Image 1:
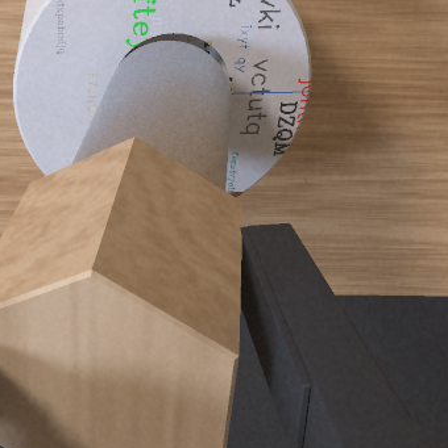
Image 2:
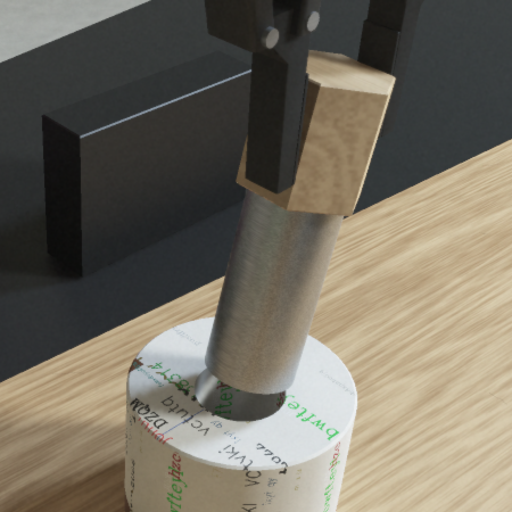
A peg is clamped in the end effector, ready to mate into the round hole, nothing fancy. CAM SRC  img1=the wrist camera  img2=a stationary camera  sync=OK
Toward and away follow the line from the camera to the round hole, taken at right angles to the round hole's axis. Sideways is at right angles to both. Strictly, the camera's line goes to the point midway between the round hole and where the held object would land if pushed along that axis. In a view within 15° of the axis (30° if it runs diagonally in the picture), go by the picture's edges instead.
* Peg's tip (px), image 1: [168, 100]
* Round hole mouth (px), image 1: [169, 91]
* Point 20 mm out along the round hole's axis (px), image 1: [181, 124]
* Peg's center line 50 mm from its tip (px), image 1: [141, 206]
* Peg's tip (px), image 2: [249, 368]
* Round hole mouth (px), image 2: [240, 390]
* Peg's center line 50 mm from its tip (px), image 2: [288, 224]
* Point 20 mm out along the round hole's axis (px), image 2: [245, 341]
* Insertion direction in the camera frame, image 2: [-0.04, 0.77, 0.63]
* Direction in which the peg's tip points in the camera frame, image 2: [-0.20, 0.85, 0.49]
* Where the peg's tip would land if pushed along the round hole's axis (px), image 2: [247, 390]
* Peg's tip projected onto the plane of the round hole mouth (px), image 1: [163, 85]

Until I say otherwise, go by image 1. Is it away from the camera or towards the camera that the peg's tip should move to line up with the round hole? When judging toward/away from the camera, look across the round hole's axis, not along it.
Away

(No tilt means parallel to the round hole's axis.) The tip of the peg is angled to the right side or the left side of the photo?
It is angled to the right side.

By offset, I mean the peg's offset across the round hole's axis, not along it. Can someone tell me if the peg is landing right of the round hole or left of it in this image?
It's landing left of it.

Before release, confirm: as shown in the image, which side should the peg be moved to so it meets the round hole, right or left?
Right
